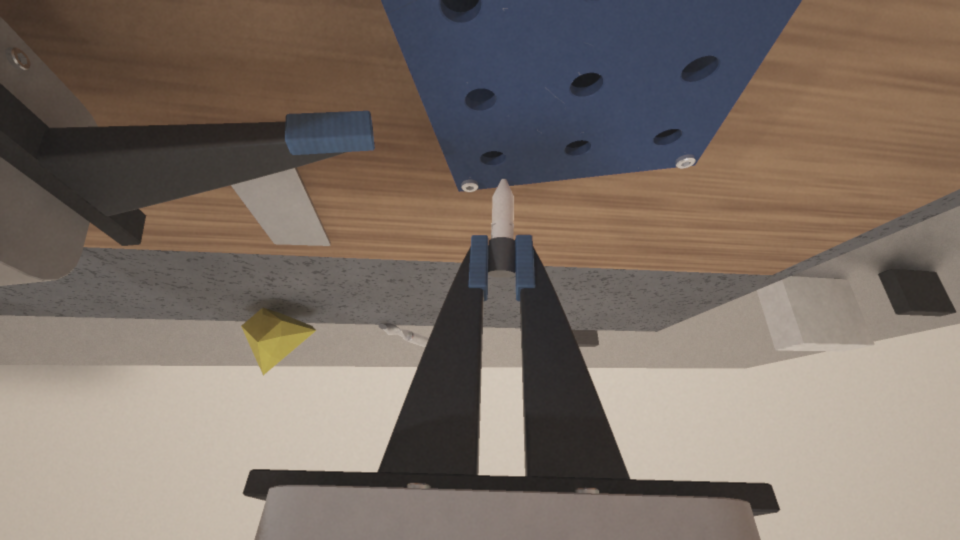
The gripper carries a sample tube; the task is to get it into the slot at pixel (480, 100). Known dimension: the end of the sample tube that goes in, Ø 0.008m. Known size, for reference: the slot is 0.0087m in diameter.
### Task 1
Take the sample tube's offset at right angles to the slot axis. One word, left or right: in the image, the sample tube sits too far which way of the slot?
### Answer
right
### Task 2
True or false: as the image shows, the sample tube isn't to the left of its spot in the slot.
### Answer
True
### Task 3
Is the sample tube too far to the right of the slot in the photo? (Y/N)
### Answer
Y
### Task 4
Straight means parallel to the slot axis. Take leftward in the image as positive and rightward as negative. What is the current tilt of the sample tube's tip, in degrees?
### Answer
-4.8°
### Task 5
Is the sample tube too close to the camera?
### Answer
No.
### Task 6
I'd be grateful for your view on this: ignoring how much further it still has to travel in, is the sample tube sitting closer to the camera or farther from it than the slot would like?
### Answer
farther
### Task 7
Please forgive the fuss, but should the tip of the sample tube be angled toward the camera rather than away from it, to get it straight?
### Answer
No
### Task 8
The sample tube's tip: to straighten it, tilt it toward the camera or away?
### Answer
Away, by 1.9°.
